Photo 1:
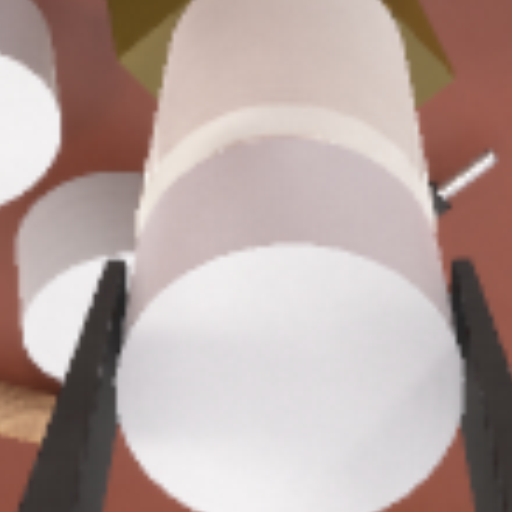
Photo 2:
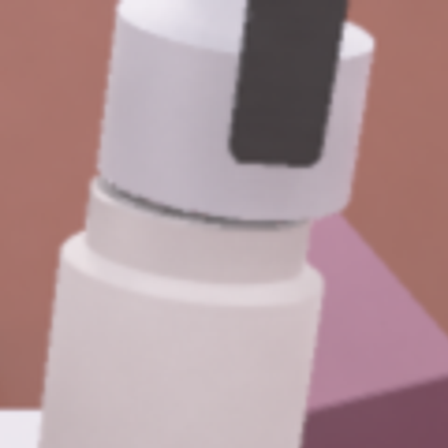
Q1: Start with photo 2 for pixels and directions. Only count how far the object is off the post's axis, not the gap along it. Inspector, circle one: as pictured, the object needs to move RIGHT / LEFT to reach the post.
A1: Left
